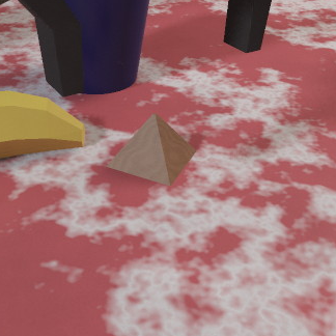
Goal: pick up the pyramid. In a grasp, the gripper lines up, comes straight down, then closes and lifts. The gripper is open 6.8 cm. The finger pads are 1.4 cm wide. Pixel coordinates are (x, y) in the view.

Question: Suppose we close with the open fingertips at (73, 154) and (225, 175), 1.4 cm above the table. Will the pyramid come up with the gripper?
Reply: No.
